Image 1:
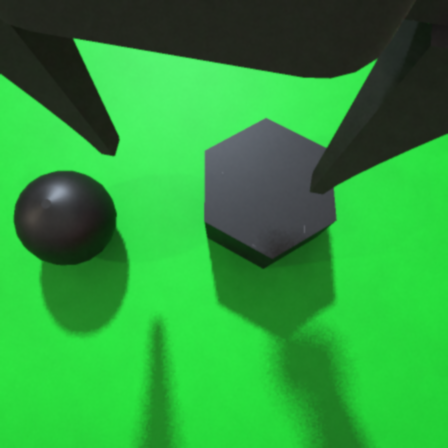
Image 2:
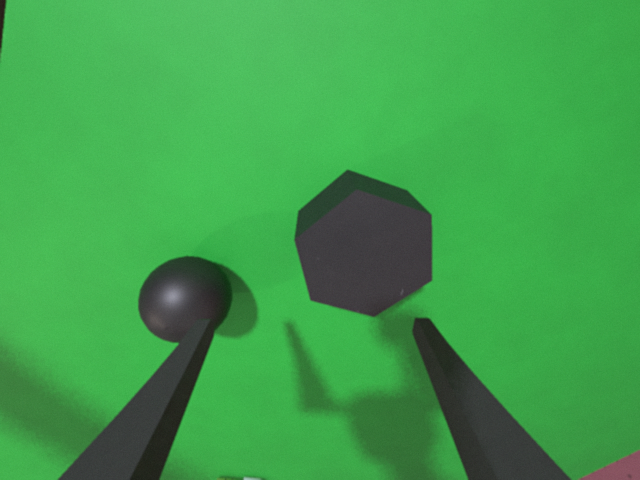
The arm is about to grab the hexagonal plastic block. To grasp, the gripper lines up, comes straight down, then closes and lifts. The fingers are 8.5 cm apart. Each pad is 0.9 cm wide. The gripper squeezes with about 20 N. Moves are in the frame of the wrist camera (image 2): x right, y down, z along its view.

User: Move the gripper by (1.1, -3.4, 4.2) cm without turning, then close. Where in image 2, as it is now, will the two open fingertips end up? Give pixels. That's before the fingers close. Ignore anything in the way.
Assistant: (261, 244) and (408, 243)

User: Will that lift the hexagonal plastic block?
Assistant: No.

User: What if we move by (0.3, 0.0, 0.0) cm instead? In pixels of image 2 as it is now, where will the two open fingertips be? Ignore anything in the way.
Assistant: (220, 325) and (420, 324)

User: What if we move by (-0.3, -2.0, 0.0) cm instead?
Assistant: (204, 278) and (405, 277)

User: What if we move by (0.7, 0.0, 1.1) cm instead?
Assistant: (238, 318) and (420, 316)

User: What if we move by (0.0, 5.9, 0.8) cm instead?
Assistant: (220, 450) and (407, 447)
